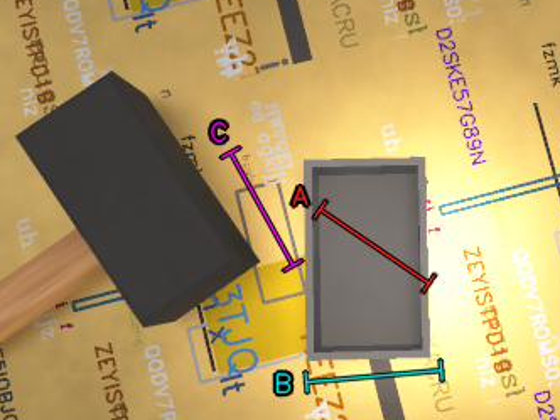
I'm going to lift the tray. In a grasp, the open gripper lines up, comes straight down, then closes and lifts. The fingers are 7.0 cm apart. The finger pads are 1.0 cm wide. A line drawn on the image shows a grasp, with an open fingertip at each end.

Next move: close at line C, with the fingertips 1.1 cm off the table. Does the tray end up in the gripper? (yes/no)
no
